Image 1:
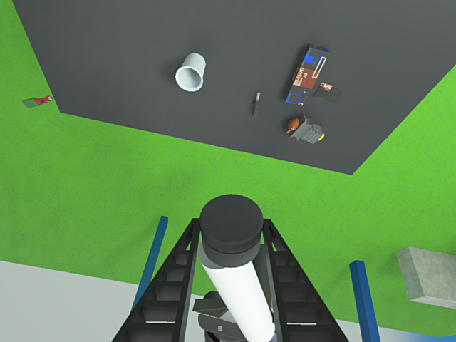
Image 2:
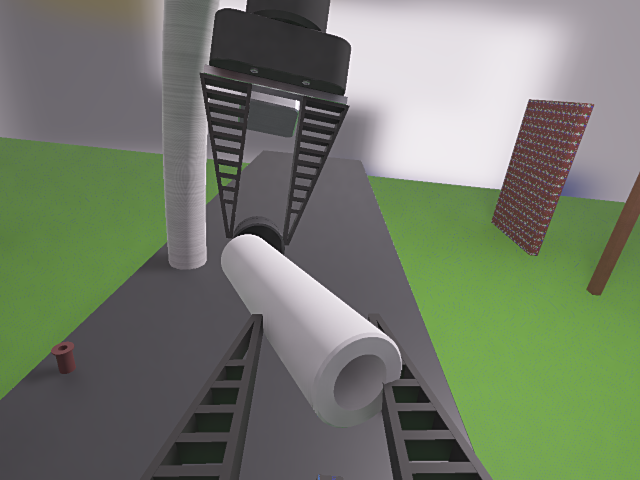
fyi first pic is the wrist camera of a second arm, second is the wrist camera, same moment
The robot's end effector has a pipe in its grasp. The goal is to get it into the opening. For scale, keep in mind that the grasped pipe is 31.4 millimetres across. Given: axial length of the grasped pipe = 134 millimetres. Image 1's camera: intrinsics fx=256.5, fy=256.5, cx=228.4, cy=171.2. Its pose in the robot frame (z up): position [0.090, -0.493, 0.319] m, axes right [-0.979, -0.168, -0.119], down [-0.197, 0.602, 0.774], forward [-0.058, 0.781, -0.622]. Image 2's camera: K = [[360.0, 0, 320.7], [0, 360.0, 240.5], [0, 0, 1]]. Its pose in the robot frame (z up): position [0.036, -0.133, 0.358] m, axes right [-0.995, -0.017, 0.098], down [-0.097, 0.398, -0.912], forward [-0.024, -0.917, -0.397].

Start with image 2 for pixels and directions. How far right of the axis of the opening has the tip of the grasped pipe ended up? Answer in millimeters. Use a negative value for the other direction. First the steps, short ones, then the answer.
Tip at [246, 259], opening at [258, 249]
Gap along the axis ≈ 12.9 mm
Pushed straight in, it lands at [246, 253]
Its miss has a component of 11.5 px left
Scale that way ≈ 1.56 px/mm
Offset = 11.5 / 1.56 = 7.4 mm
Final answer: -7.4
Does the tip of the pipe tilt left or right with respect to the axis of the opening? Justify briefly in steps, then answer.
Tip at [246, 259]
50 mm back along its center line: [272, 286]
If it were straight, that would be at [245, 290]
The difference has a component of 26.6 px right
At about 2.06 px/mm, that's 26.6 / 2.06 = 12.9 mm
Its back end leans asin(12.9 / 50) = 15° that way, so its tip points left
Final answer: left
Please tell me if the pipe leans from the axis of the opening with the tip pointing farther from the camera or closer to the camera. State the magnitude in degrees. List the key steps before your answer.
Tip at [246, 259]
50 mm back along its center line: [272, 286]
If it were straight, that would be at [245, 290]
The difference has a component of 1.5 px closer to the camera
At about 1.89 px/mm, that's 1.5 / 1.89 = 0.8 mm
Its back end leans asin(0.8 / 50) = 1° that way, so its tip points farther from the camera
Final answer: farther, 1°
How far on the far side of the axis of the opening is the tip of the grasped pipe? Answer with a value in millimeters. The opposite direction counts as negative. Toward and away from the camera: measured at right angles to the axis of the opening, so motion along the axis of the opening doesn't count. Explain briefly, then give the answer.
Image 2: tip at [246, 259], opening at [258, 249]
Image 1: tip at [220, 247], opening at [231, 240]
Let g be the gap along the axis, d the offset away from image 2's camera, and s the offset to the right in image 2
s ≈ -7.4 mm
In image 2 it looks 5.6 mm out along the axis: 0.28 g + 0.96 d + 0.05 s = 5.6
In image 1 it looks 4.0 mm out along the axis: 0.54 g - 0.83 d + 0.13 s = 4.0
Solving: g = 12.9 mm, d = 2.4 mm
Final answer: 2.4
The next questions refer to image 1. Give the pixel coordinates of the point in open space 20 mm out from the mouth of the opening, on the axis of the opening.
[231, 257]
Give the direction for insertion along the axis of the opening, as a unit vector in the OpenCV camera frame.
[0.00, -0.74, -0.67]
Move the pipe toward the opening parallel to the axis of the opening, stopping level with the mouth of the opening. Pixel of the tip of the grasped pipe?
[220, 235]
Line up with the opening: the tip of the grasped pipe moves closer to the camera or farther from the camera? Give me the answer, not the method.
closer
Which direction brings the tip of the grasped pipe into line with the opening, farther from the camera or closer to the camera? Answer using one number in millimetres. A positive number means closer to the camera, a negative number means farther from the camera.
3.8
